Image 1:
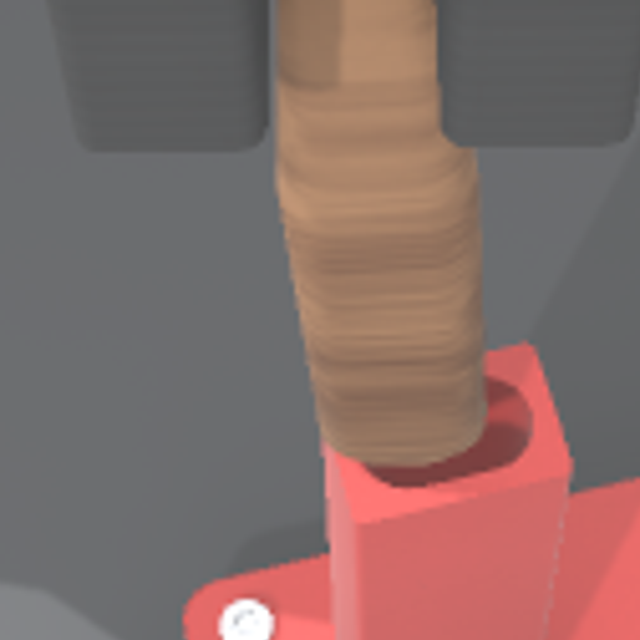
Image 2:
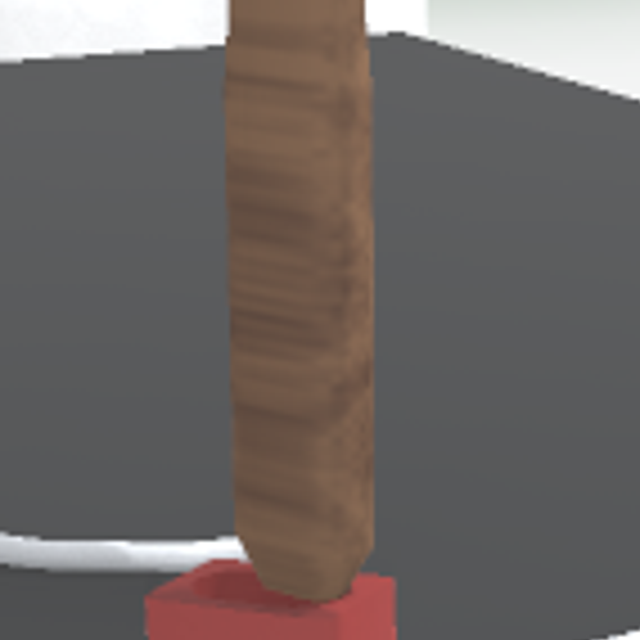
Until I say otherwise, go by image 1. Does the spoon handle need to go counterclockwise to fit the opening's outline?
Yes
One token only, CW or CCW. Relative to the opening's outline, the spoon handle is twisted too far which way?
CW
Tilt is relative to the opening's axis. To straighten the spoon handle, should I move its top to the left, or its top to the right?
Top to the right
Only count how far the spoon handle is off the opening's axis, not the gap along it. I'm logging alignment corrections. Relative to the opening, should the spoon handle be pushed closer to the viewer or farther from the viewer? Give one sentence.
It should be pushed farther from the viewer.
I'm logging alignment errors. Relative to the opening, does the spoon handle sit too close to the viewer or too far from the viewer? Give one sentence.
It sits too close to the viewer.
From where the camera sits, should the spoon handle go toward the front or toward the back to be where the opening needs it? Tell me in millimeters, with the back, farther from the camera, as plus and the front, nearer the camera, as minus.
+0.9 mm
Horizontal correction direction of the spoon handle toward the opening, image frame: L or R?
R
